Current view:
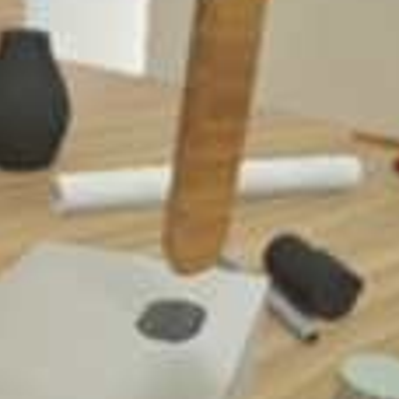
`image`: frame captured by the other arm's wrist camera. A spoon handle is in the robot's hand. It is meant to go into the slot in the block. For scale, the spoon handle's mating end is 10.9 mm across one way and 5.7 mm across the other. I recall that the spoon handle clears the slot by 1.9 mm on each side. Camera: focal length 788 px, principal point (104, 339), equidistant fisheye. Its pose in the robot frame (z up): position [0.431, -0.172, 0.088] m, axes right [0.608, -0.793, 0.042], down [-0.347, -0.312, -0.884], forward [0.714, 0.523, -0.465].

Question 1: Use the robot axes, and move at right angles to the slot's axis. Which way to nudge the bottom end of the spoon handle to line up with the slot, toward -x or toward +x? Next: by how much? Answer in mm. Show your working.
Move to the right ≈ -1.9 mm, along [0.50, -0.86, 0.00]
Move away from the viewer ≈ 0.4 mm, along [0.86, 0.50, 0.00]
x: -1.9 × 0.5 + 0.4 × 0.86 = -0.6 mm
Answer: -x, 0.6 mm
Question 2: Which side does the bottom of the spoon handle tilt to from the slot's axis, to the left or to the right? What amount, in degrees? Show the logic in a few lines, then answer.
Bottom at (190, 269)
30 mm back along its center line: (223, 56)
If it were straight, that would be at (208, 54)
The difference has a component of 15.7 px to the right
At about 7.84 px/mm, that's 15.7 / 7.84 = 2.0 mm
Its upper end leans asin(2.0 / 30) = 4° that way, so its bottom points to the left
Answer: left, 4°
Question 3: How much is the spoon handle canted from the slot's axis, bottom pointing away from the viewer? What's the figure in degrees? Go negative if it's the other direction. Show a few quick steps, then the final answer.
If it were straight, the spoon handle would be seen about 68° from end-on
It's seen about 68° from end-on
Its upper end leans 68 - 68 = 0°
Answer: 0
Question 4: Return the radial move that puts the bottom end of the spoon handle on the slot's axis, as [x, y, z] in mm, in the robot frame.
[-0.6, 1.9, 0.0]
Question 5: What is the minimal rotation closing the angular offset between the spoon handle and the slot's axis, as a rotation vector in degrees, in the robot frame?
[-3, -2, 0]
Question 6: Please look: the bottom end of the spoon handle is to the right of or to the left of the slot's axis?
right
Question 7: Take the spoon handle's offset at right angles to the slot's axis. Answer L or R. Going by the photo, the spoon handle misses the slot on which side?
R
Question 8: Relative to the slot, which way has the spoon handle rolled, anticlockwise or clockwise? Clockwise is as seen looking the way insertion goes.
clockwise
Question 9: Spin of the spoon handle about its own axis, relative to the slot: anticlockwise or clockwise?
clockwise
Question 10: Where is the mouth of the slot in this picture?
(172, 319)
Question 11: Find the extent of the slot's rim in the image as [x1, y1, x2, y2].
[134, 298, 208, 342]
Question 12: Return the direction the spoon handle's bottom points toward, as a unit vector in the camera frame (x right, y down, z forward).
[-0.11, 0.87, 0.47]
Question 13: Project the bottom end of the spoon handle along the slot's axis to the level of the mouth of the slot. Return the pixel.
(185, 321)
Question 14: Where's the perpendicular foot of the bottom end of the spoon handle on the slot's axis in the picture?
(176, 267)
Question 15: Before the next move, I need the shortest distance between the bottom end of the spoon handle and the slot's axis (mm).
1.9 mm
